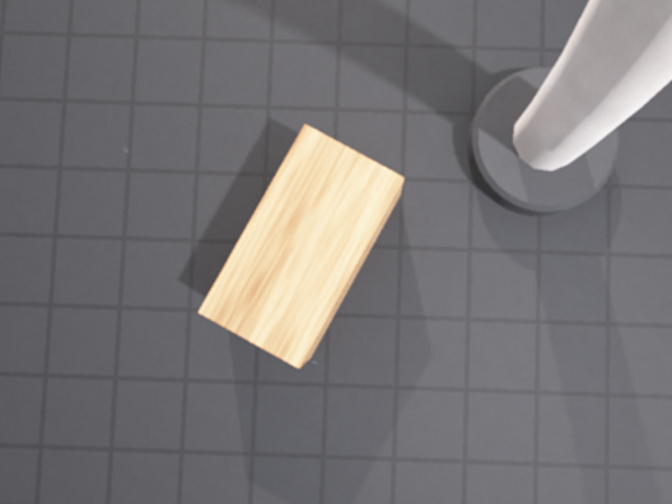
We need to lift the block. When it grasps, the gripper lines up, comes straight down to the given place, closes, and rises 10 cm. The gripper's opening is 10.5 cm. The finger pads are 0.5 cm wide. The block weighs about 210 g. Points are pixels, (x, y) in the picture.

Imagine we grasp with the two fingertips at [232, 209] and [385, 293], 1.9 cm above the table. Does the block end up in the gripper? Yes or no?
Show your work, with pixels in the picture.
Way in: clear.
The fingers overlap it by 3.0 cm from their tips.
Width at the pads: 6.1 cm
Once gripped, the pads press on it head-on.
Weight: about 210 g
Center of mass: [308, 249], 0.1 cm horizontally from the middle of where it's gripped
The pads can hold that.
Answer: Yes
